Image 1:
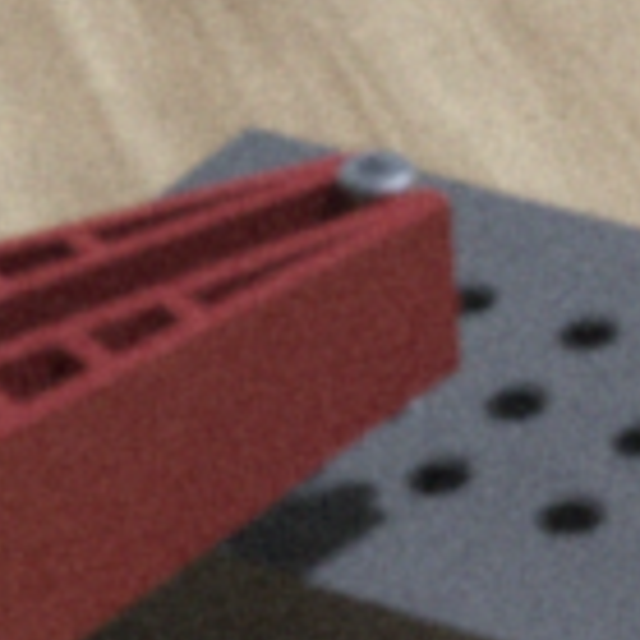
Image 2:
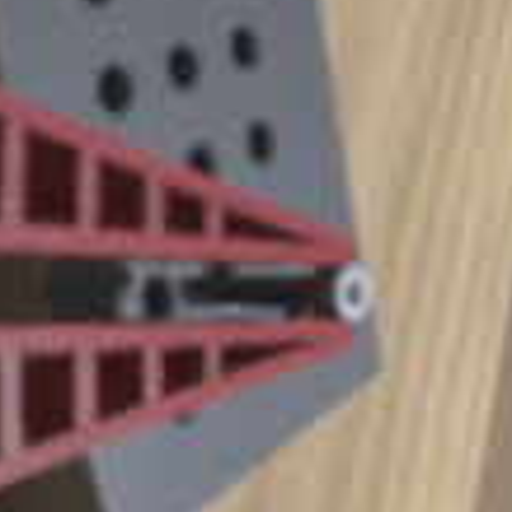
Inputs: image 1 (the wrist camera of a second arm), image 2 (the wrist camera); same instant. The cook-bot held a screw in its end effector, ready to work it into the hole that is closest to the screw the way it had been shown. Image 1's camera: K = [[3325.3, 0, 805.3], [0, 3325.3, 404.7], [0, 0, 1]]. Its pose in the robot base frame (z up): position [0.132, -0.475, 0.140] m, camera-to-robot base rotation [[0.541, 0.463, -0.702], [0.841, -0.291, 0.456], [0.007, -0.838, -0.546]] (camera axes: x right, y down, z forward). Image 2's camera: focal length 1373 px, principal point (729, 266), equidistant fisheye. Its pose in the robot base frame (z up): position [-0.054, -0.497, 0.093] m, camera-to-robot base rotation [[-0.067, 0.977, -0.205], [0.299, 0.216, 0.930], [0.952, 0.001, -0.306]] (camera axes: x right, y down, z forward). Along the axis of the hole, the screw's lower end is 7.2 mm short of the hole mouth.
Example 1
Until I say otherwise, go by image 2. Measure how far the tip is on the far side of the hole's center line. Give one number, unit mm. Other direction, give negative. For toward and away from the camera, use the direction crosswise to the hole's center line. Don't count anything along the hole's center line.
-2.9
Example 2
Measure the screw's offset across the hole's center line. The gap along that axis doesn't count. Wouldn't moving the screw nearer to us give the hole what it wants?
No
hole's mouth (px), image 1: (435, 473)
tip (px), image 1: (394, 409)
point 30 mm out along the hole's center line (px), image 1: (414, 156)
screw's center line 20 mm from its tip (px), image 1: (379, 196)
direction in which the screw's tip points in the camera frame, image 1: [-0.01, 0.84, 0.55]
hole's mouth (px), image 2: (158, 298)
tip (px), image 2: (189, 290)
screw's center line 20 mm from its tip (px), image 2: (333, 292)
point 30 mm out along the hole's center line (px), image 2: (370, 302)
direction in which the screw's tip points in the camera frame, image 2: [-0.95, 0.00, 0.31]
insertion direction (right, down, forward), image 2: [-0.95, 0.00, 0.31]
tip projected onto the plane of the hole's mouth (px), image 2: (142, 290)
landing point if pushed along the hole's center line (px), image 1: (400, 482)
